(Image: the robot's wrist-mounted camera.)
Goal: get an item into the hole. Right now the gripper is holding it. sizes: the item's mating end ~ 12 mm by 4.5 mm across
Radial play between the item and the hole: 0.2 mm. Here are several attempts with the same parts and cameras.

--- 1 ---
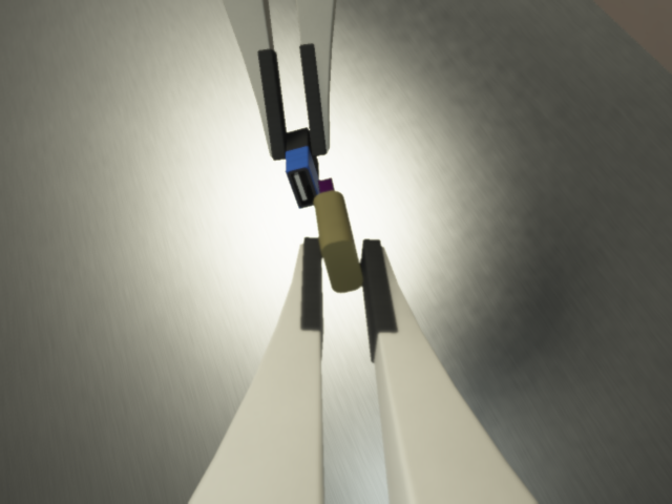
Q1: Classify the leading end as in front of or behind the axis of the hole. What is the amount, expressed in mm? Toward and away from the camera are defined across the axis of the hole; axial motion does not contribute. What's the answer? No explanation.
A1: In front, 2.3 mm

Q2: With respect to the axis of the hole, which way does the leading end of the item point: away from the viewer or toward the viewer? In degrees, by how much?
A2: Away, 1 degree

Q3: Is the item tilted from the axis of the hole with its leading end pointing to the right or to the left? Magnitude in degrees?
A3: Left, 3 degrees

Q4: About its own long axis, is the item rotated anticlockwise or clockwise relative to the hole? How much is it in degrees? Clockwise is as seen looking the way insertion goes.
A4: Clockwise, 3 degrees

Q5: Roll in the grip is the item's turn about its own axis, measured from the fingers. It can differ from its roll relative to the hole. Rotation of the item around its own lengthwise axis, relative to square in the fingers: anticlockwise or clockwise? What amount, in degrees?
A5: Anticlockwise, 15 degrees
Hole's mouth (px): (303, 188)
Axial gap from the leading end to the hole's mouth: 8.1 mm

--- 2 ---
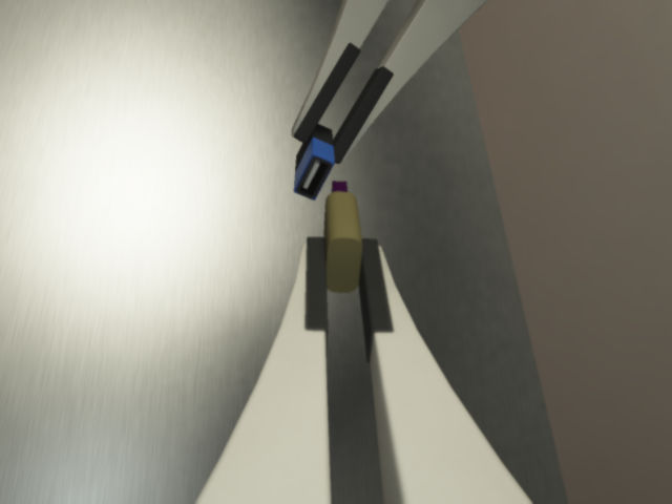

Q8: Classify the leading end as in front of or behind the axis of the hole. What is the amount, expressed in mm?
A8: Behind, 2.3 mm

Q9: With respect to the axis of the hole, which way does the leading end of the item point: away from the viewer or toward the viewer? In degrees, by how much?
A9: 0 degrees

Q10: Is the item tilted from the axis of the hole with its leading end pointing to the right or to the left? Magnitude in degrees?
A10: 0 degrees

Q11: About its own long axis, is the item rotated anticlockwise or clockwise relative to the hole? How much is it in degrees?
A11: Anticlockwise, 23 degrees

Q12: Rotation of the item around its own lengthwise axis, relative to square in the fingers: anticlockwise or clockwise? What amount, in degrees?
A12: 0 degrees
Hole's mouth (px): (313, 178)
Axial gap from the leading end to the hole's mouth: 9.8 mm

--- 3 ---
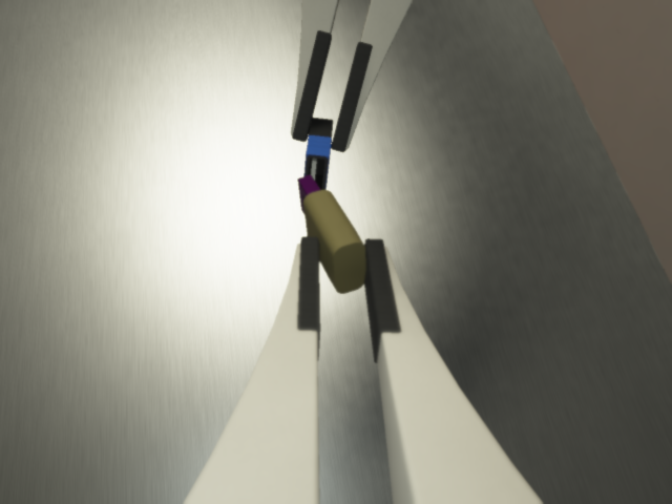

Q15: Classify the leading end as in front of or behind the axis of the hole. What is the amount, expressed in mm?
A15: In front, 0.9 mm

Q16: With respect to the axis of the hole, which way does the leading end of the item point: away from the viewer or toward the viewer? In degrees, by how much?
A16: Toward, 1 degree

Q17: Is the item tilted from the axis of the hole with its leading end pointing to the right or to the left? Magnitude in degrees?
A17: Left, 23 degrees

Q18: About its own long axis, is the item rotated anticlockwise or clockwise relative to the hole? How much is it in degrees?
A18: Anticlockwise, 10 degrees

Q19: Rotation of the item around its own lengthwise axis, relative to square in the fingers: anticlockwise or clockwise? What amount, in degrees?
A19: Anticlockwise, 7 degrees
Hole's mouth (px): (315, 175)
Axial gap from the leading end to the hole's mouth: 12.5 mm

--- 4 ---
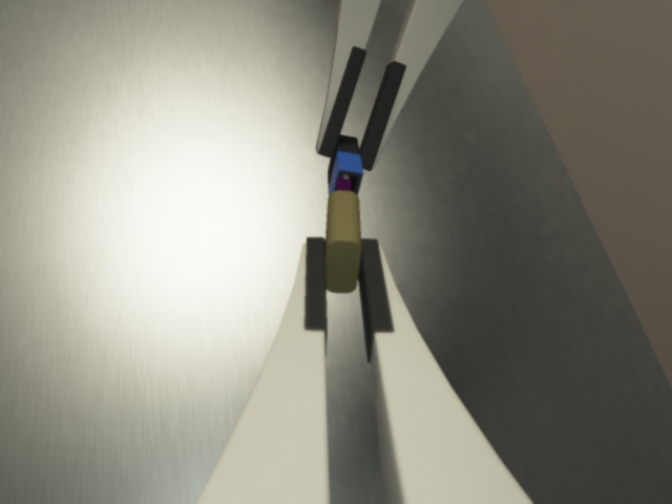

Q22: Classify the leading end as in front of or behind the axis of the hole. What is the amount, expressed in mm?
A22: In front, 0.7 mm

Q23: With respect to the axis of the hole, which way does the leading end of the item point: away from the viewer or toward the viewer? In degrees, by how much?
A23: Toward, 2 degrees

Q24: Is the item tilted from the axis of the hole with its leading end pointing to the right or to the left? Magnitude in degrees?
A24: Right, 3 degrees

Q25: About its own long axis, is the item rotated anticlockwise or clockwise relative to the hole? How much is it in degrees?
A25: Anticlockwise, 8 degrees

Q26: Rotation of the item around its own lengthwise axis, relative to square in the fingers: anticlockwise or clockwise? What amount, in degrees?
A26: 0 degrees
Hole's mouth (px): (346, 192)
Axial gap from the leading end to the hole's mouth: 2.4 mm
